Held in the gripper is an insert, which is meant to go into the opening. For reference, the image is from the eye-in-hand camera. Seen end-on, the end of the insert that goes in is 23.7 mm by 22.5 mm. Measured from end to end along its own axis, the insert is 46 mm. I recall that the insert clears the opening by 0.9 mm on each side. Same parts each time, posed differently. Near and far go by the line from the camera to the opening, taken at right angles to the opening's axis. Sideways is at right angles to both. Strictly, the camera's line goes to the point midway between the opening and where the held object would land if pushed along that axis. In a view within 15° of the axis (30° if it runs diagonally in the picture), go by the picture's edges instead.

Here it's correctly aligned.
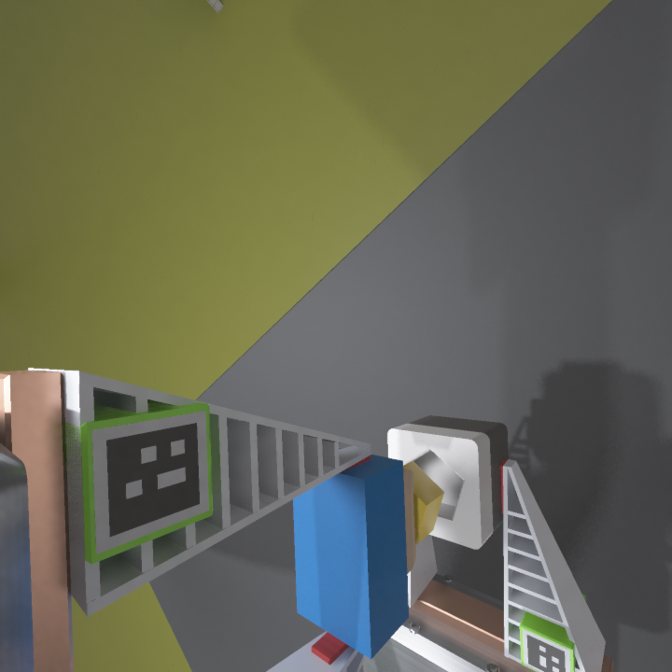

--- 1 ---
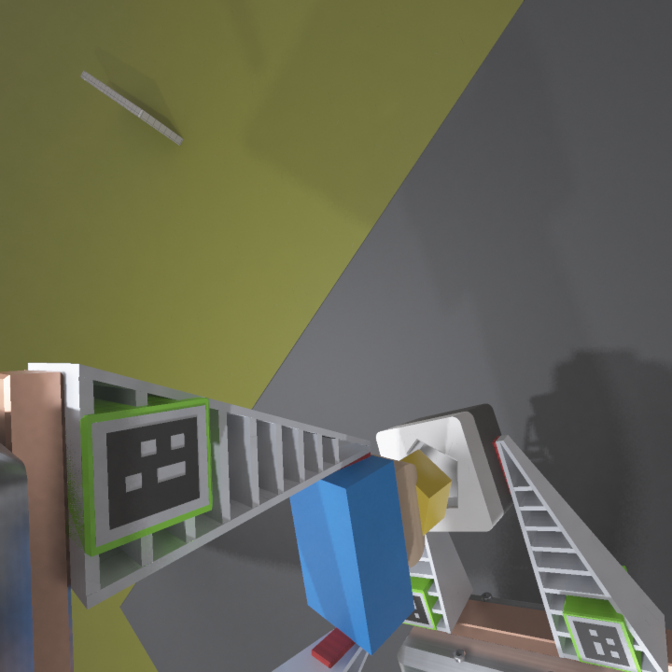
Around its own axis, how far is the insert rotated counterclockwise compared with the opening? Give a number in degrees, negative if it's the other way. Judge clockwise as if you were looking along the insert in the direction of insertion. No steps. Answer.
-15
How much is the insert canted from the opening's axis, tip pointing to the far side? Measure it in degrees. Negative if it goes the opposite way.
-11

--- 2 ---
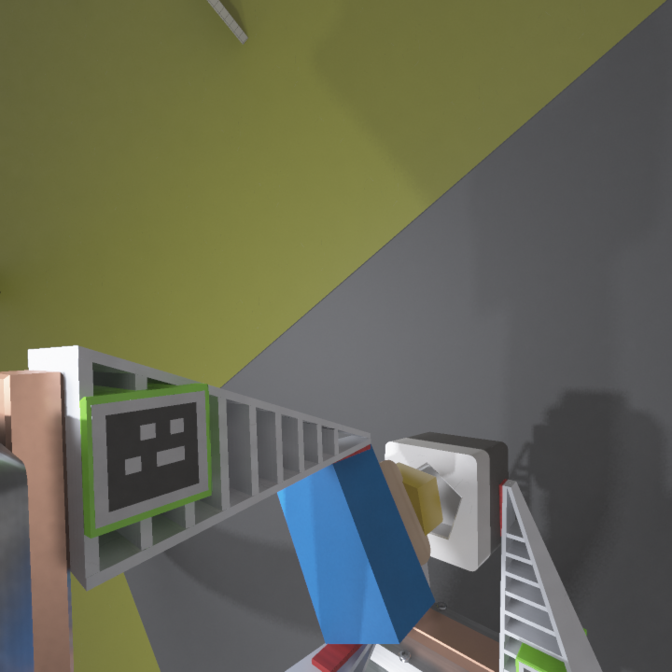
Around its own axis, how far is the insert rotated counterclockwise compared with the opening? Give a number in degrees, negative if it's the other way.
+26

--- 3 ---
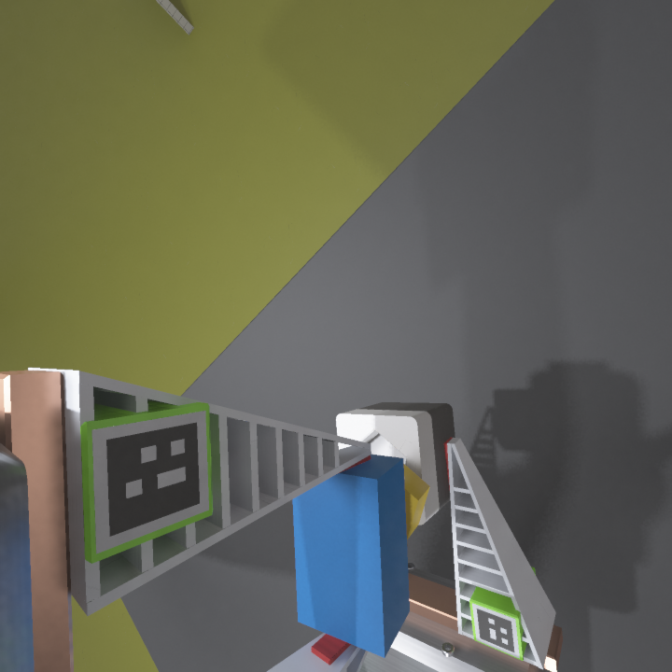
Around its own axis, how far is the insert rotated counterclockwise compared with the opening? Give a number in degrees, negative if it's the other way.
-3
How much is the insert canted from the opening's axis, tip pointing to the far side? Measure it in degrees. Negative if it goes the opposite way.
+7
